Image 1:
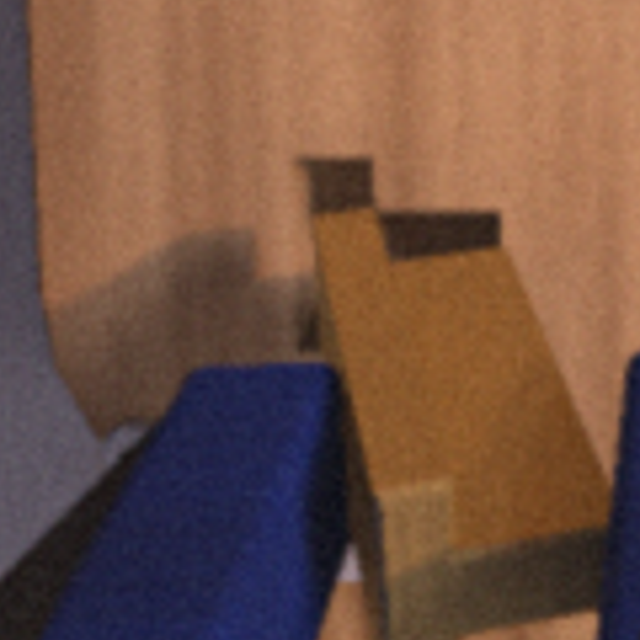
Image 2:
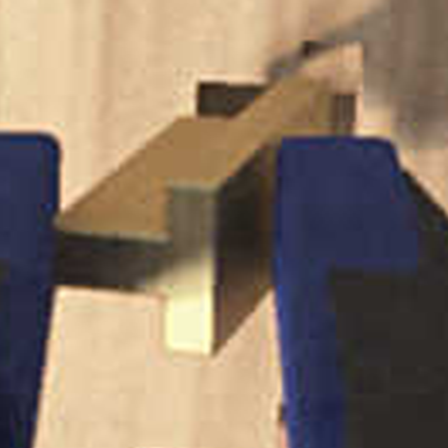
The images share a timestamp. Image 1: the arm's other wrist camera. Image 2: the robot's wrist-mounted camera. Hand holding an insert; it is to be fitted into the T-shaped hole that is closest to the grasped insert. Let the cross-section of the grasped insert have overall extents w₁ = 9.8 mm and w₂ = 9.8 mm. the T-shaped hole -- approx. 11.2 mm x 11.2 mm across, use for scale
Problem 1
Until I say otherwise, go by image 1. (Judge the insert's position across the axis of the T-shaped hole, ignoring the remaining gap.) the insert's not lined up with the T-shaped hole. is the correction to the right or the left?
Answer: to the left
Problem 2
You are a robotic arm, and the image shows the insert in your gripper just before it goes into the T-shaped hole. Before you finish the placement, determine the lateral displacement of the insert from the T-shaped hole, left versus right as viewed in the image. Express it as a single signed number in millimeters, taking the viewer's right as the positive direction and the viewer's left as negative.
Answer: +1.4 mm
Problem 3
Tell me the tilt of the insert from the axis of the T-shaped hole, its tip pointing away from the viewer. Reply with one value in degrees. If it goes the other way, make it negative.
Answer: 5
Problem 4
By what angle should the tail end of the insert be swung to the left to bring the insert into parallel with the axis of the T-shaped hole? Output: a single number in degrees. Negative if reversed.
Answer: 14
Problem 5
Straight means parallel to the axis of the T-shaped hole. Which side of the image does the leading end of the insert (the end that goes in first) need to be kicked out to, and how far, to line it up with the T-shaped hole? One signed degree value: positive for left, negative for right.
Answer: -14°
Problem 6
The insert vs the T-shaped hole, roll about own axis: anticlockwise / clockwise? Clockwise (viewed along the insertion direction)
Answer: Anticlockwise
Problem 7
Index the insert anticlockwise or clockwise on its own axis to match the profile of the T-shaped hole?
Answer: Clockwise
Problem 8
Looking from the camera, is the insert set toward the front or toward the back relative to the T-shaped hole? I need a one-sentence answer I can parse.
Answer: It is set toward the front.
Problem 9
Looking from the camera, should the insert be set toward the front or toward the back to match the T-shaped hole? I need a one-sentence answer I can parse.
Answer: It should be set toward the back.
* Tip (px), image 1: [413, 291]
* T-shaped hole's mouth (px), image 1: [397, 255]
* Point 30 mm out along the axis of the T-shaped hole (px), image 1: [291, 550]
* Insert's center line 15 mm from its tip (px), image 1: [455, 423]
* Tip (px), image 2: [254, 146]
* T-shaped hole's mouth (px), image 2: [277, 122]
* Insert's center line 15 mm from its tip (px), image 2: [196, 201]
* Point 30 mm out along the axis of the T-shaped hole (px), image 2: [296, 243]
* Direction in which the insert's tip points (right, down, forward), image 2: [0.35, -0.30, 0.89]
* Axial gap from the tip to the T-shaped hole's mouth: 5.6 mm
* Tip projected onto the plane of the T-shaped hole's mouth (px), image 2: [252, 127]
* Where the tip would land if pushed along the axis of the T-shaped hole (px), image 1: [428, 247]
